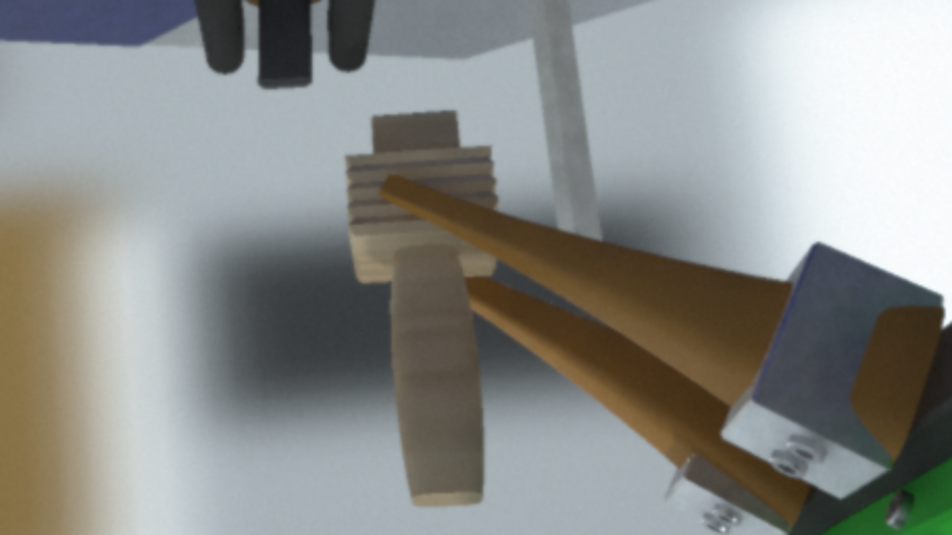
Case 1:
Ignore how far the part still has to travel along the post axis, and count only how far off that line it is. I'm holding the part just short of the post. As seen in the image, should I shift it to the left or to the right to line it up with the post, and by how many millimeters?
To the left, 23 mm
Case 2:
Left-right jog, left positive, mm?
23 mm
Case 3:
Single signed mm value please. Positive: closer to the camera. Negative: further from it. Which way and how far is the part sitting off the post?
-14
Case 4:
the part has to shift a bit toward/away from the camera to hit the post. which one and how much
toward, 14 mm
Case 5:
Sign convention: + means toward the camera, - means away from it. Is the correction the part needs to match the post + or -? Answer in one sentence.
The correction is +.
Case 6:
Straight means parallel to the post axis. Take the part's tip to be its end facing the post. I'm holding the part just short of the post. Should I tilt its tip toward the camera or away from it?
Toward the camera.
